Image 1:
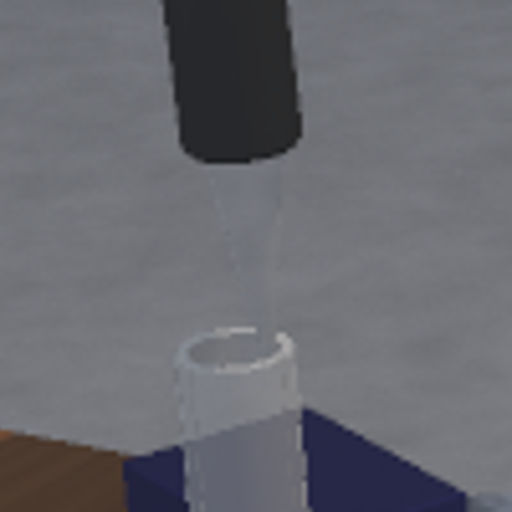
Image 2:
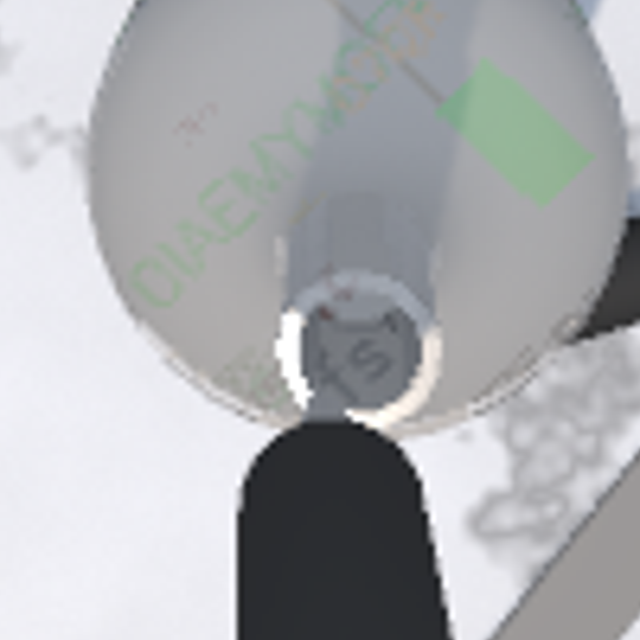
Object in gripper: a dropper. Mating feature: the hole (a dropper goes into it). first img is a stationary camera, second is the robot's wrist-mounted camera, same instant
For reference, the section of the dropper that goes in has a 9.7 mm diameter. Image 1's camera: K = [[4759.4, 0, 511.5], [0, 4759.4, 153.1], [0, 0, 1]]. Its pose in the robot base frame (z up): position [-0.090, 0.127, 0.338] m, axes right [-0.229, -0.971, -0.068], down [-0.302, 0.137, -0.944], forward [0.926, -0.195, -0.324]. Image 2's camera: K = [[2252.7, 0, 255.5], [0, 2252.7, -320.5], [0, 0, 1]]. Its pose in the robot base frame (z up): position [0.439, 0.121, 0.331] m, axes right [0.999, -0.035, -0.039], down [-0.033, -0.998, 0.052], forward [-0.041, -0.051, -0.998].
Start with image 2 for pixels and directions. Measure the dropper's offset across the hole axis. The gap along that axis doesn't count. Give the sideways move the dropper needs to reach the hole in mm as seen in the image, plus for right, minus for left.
+3.5 mm

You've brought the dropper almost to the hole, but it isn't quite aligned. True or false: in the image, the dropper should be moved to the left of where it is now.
False

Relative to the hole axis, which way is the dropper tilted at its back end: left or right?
right

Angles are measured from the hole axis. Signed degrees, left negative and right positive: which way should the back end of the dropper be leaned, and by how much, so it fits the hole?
-3°

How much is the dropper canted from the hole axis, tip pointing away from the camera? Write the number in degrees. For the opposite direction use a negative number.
1

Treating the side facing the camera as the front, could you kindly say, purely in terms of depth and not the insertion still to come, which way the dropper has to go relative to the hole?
Toward the front

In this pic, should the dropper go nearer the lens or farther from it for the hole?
Nearer

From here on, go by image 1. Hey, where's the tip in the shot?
(267, 344)

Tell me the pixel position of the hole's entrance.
(233, 350)

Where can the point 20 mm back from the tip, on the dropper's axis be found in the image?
(247, 185)

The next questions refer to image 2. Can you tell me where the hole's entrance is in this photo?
(359, 351)

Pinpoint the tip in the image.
(320, 396)

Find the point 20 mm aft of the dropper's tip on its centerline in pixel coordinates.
(329, 482)

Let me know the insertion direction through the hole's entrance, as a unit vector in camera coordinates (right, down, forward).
[0.04, -0.05, 1.00]

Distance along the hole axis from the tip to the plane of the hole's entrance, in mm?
1.5 mm

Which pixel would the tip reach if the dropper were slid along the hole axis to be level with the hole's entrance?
(320, 390)

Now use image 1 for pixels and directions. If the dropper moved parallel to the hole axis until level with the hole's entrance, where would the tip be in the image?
(268, 355)

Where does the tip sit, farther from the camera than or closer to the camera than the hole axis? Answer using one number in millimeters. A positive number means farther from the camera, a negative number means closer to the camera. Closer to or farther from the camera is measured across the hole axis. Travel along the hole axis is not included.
-3.0
